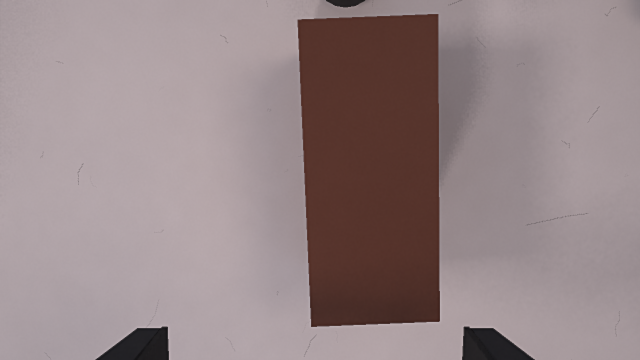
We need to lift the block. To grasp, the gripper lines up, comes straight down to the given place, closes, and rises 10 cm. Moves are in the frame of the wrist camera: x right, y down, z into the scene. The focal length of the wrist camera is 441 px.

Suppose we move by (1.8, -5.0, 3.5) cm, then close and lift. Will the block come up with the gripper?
Yes
